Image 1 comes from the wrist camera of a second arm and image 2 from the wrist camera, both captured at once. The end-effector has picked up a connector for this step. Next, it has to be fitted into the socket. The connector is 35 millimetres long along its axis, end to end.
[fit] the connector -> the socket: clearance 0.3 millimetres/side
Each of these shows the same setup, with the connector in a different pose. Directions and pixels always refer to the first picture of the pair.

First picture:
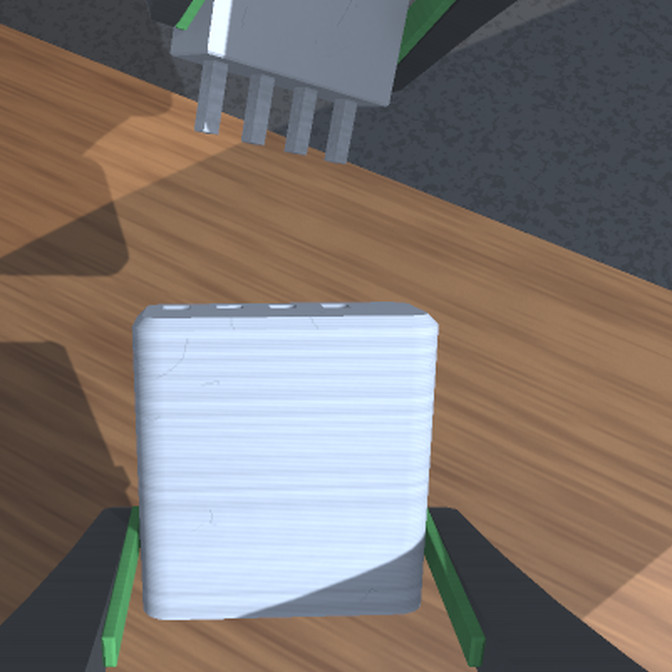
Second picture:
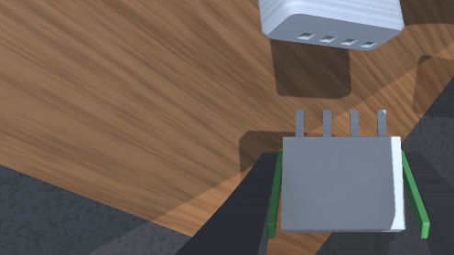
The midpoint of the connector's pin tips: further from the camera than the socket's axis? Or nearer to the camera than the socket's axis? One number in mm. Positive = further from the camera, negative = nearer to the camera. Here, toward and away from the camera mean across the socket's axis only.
1.5

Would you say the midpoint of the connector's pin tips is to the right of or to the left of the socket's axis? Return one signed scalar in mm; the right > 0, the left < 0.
2.5

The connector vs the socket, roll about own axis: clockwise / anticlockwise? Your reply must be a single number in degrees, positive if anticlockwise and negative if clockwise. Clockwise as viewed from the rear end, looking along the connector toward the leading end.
33

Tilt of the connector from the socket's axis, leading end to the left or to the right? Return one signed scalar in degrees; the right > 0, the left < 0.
-9

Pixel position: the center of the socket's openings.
[256, 306]

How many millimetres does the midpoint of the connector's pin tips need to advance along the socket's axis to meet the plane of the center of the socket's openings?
22.5 mm

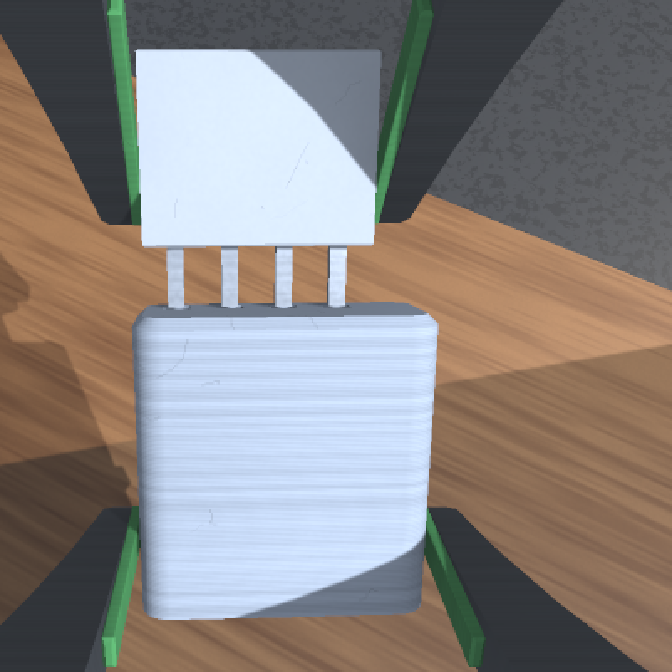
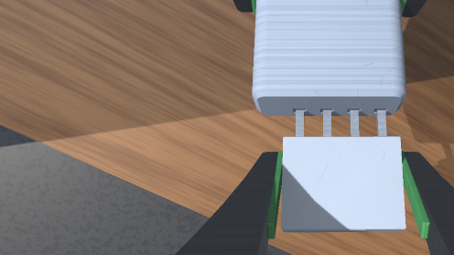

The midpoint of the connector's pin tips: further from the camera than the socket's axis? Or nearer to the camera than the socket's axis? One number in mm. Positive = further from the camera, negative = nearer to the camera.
0.0

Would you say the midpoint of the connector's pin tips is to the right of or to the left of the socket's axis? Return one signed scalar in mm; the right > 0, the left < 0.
0.0

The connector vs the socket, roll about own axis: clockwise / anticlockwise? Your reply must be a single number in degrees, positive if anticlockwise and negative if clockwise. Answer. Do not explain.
0

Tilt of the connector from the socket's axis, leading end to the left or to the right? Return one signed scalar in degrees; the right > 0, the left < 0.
0

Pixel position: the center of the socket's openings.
[256, 306]

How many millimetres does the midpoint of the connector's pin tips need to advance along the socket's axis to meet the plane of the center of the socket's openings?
0.1 mm

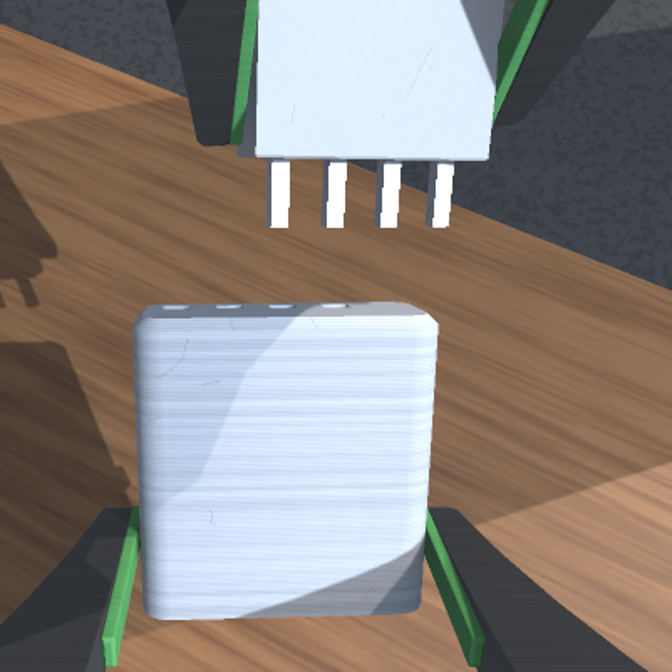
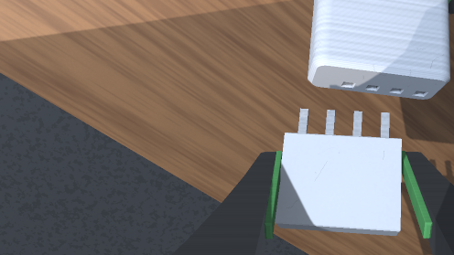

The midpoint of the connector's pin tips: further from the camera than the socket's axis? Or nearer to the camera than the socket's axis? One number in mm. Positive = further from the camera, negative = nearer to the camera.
-4.6

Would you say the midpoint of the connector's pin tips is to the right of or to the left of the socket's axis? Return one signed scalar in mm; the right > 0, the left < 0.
14.6

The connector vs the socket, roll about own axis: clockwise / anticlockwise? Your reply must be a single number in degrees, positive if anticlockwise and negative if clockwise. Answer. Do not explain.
12

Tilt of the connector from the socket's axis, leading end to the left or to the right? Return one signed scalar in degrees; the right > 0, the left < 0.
-1

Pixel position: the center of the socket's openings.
[256, 306]

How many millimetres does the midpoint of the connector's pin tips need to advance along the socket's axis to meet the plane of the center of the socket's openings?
11.7 mm
